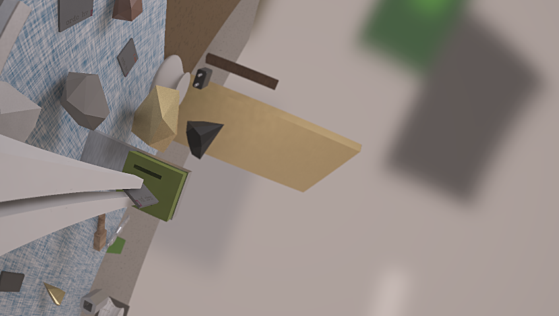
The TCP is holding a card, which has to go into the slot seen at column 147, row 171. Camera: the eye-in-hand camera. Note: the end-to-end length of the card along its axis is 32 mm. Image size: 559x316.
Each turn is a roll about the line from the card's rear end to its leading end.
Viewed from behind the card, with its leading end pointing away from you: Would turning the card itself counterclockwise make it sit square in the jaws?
Yes
